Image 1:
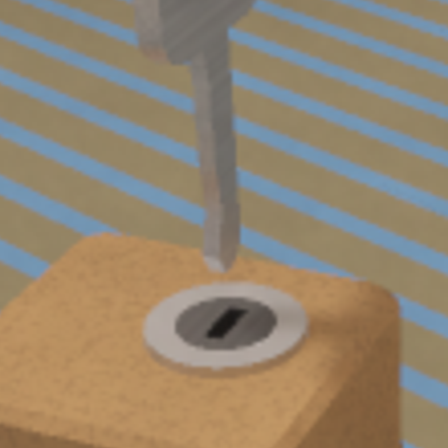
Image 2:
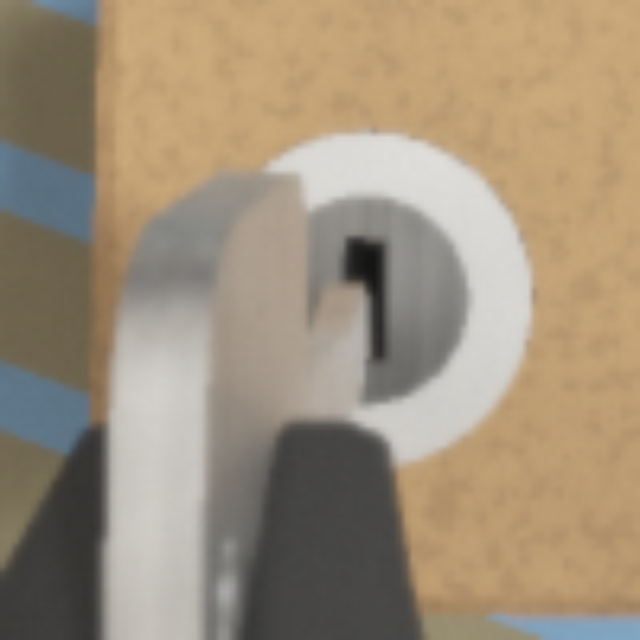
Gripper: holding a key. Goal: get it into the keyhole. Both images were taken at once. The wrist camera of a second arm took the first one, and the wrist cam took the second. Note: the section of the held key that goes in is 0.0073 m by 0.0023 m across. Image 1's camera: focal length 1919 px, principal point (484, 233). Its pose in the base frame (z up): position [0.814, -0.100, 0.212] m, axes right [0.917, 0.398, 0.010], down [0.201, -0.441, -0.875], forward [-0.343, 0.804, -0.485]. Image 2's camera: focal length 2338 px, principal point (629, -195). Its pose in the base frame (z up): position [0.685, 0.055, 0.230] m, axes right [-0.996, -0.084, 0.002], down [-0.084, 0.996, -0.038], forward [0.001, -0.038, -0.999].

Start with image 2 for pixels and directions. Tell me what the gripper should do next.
It's lined up and straight, so push it straight in.
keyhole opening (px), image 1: (225, 323)
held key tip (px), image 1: (222, 267)
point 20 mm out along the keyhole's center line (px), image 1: (216, 187)
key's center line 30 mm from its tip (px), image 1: (207, 51)
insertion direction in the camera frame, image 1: [-0.01, 0.87, 0.48]
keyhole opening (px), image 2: (365, 299)
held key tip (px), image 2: (349, 324)
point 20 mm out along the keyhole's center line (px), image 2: (324, 363)
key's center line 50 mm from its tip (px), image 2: (200, 564)
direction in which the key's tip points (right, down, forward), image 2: [-0.01, 0.04, 1.00]
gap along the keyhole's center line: 8.4 mm
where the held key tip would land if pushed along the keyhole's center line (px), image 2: (365, 299)
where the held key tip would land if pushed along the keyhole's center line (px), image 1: (225, 323)
